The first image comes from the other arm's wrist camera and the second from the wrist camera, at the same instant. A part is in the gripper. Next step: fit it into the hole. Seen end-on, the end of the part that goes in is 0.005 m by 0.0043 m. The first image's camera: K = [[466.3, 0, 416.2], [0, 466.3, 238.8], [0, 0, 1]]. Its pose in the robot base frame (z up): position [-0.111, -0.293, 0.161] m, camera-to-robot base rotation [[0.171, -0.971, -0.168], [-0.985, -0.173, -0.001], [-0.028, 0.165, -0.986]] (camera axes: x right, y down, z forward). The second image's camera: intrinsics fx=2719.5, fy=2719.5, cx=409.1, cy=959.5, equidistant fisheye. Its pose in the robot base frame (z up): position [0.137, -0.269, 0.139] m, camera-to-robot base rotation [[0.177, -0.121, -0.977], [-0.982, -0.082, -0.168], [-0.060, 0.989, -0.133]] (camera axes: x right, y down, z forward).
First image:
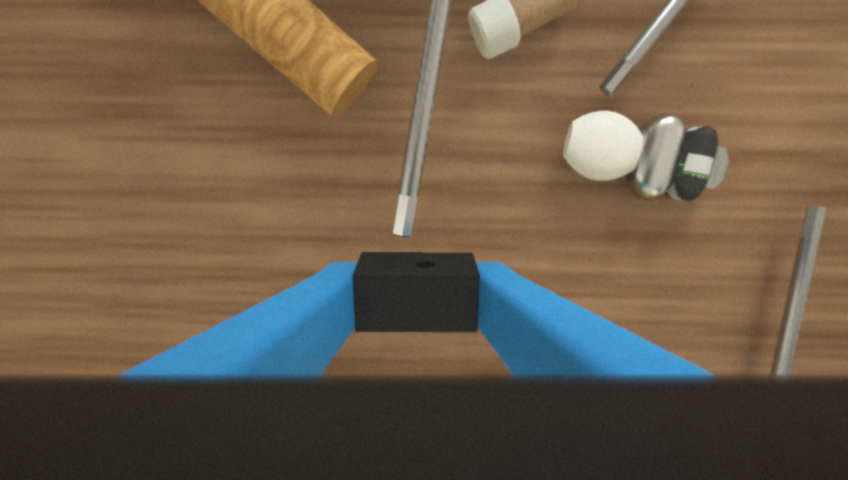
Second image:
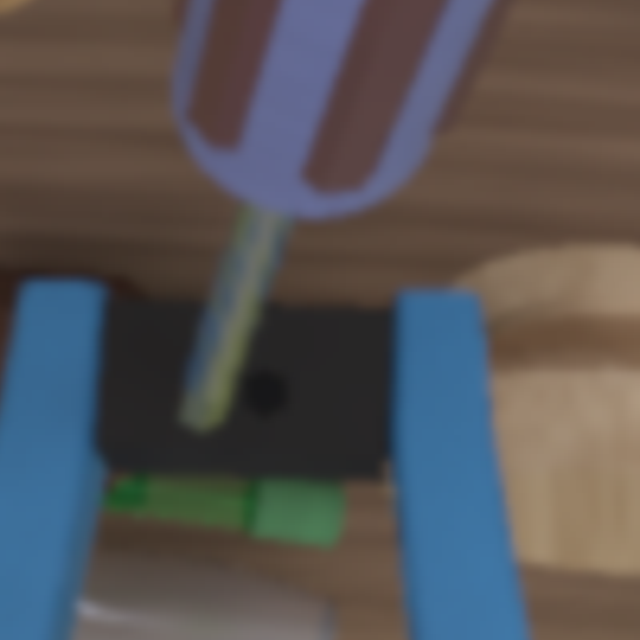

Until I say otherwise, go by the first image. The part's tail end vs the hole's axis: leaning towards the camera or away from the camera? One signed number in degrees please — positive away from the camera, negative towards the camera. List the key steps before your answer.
If it were straight, the part would be seen about 73° from end-on
It's seen about 80° from end-on
Its tail end leans 80 - 73 = 7° away from the camera, so its tip points towards the camera
Answer: 7
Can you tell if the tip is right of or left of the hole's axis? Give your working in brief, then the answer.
Tip at [401, 235], hole at [425, 264]
Gap along the axis ≈ 9.0 mm
Pushed straight in, it lands at [402, 269]
Its miss has a component of 23.6 px left
Scale that way ≈ 3.92 px/mm
Offset = 23.6 / 3.92 = 6.0 mm
Answer: left
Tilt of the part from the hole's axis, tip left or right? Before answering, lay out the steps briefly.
Tip at [401, 235]
30 mm back along its center line: [422, 110]
If it were straight, that would be at [400, 108]
The difference has a component of 22.3 px right
At about 4.34 px/mm, that's 22.3 / 4.34 = 5.1 mm
Its tail end leans asin(5.1 / 30) = 10° that way, so its tip points left
Answer: left
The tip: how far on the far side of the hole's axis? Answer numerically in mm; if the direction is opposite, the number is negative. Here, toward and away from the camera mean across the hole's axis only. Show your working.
The first image: tip at [401, 235], hole at [425, 264]
The second image: tip at [200, 409], hole at [264, 392]
Let g be the gap along the axis, d the offset away from the first image's camera, and s the offset to the right in the first image
s ≈ -6.0 mm
In the first image it looks 7.1 mm out along the axis: 0.94 g + 0.35 d + 0.01 s = 7.1
In the second image it looks -0.1 mm out along the axis: 0.21 g + 0.94 d - 0.27 s = -0.1
Solving: g = 9.1 mm, d = -3.9 mm
Answer: -3.9
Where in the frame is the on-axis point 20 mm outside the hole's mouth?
[425, 188]
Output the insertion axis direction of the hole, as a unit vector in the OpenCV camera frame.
[0.00, 0.96, 0.29]
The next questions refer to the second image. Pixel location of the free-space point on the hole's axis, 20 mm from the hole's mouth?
[254, 350]
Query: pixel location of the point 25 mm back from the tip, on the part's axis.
[227, 328]
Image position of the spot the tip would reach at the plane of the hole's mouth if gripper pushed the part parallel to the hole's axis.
[207, 426]
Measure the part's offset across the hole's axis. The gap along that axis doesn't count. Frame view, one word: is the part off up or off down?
down
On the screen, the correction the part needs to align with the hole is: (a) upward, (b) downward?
(a) upward
